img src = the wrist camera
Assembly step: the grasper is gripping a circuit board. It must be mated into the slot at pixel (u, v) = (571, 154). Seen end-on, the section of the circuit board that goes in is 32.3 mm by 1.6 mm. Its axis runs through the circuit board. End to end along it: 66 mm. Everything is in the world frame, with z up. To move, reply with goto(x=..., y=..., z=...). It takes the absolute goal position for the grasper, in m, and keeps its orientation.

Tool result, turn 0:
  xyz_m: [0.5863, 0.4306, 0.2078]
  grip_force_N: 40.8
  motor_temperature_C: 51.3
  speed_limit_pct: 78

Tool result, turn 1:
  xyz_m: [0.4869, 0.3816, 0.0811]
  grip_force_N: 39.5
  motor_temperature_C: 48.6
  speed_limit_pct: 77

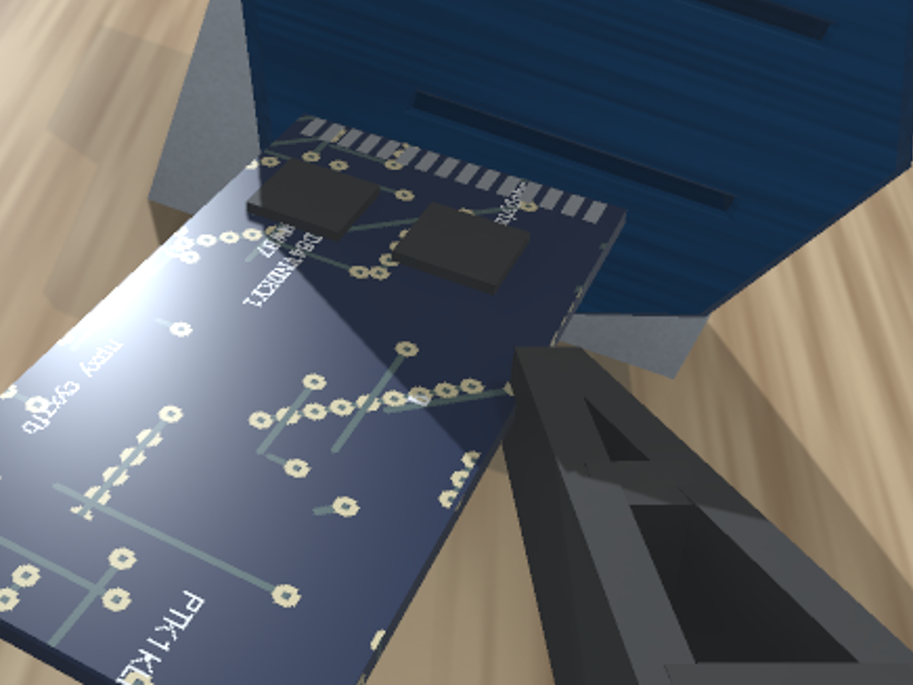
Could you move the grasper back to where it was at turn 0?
goto(x=0.5863, y=0.4306, z=0.2078)
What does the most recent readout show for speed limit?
77%
